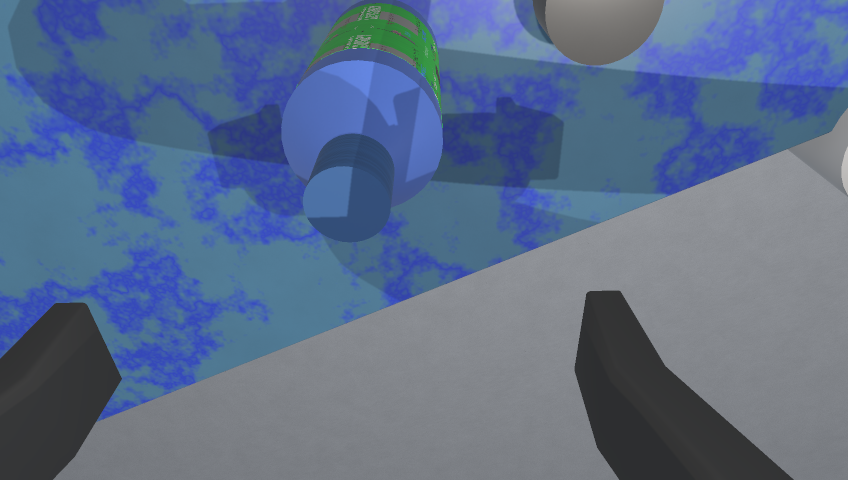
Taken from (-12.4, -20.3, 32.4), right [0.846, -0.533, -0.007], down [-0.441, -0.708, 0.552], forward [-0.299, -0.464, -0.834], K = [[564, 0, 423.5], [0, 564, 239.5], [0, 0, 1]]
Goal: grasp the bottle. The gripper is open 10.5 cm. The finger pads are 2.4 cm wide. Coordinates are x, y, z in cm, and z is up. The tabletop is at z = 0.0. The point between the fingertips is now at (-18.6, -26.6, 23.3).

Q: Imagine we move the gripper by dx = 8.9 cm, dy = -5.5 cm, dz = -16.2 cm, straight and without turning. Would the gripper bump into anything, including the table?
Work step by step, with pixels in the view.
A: Path of the gripper's tip: (340, 338) to (614, 90)
Height above the table: 23.3 cm to 7.1 cm
After 7.8 cm, a finger hits the bottle at (316, 228).
Answer: Yes

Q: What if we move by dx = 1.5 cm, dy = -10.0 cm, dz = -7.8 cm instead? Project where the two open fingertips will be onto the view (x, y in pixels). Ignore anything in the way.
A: (413, 347) and (670, 341)

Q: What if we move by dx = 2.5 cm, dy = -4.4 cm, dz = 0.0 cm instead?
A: (317, 415) and (750, 408)
